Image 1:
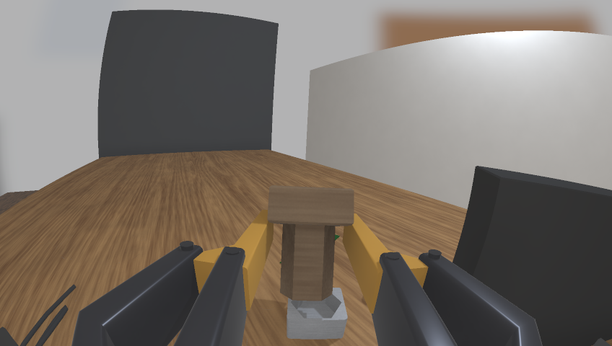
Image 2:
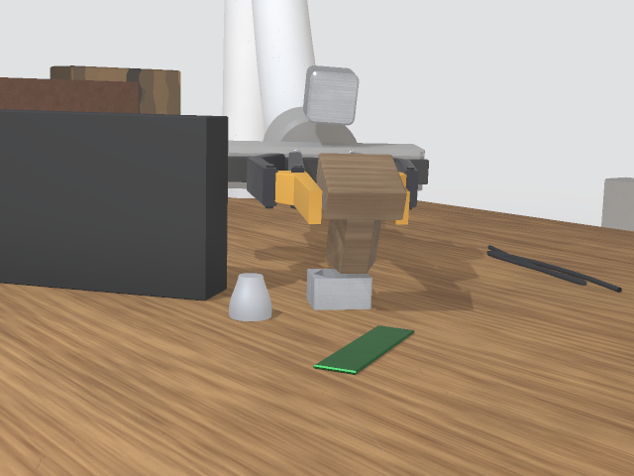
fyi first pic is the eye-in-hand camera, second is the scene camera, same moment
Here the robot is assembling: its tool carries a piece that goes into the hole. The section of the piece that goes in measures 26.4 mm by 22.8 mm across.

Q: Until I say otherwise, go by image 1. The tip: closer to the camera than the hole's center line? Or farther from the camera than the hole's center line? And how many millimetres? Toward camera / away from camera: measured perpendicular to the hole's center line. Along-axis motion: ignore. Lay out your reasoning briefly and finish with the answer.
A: Image 1: tip at (306, 293), hole at (316, 302)
Image 2: tip at (350, 260), hole at (339, 273)
Let g be the gap along the axis, d the offset away from image 1's camera, and s the offset to the right in image 1
s ≈ -5.5 mm
In image 1 it looks 4.1 mm out along the axis: 0.73 g + 0.69 d + 0.02 s = 4.1
In image 2 it looks 6.7 mm out along the axis: 0.98 g - 0.19 d - 0.02 s = 6.7
Solving: g = 6.6 mm, d = -0.8 mm
=> closer, 0.8 mm

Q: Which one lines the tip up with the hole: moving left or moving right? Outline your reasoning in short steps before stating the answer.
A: Tip at (306, 293), hole at (316, 302)
Gap along the axis ≈ 6.6 mm
Pushed straight in, it lands at (305, 303)
Its miss has a component of 10.7 px left
Scale that way ≈ 1.93 px/mm
Offset = 10.7 / 1.93 = 5.5 mm
=> right

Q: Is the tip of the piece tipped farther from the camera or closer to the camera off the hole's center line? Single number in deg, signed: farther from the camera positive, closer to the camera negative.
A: -25

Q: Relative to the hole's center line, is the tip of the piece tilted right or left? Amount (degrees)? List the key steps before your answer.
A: Tip at (306, 293)
50 mm back along its center line: (310, 197)
If it were straight, that would be at (312, 201)
The difference has a component of 3.9 px left
At about 2.17 px/mm, that's 3.9 / 2.17 = 1.8 mm
Its top leans asin(1.8 / 50) = 2° that way, so its tip points right
=> right, 2°

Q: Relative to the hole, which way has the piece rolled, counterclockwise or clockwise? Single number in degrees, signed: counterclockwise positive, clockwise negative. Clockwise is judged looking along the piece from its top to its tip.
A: -1

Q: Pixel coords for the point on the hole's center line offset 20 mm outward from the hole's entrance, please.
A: (319, 273)

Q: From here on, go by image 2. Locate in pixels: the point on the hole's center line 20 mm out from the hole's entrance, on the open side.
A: (340, 234)

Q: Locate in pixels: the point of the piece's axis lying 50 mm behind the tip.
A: (361, 175)

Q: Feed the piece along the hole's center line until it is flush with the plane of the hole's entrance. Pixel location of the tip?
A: (349, 273)
